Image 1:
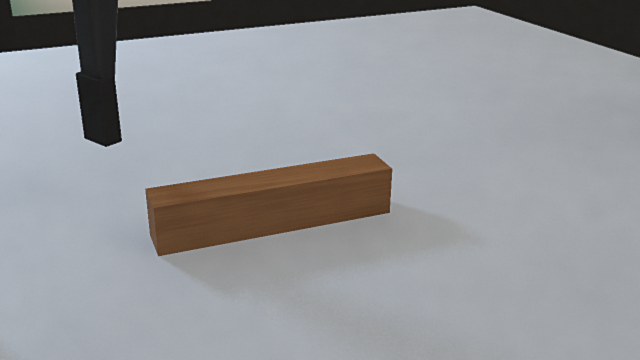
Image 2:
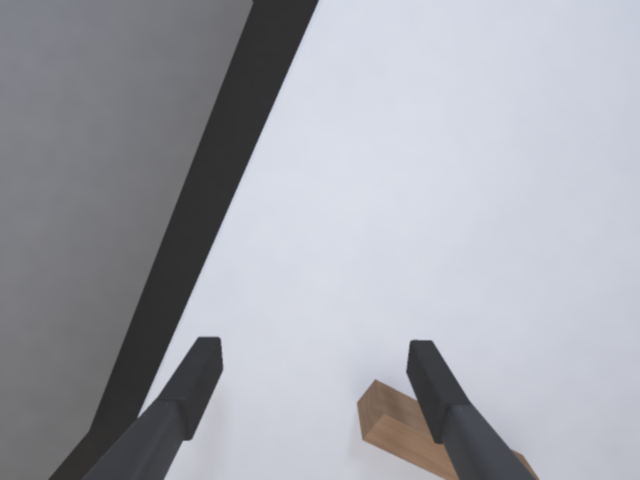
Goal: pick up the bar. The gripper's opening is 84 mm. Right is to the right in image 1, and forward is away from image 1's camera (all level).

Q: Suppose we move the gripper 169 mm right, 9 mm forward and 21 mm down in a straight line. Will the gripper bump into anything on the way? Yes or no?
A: Yes
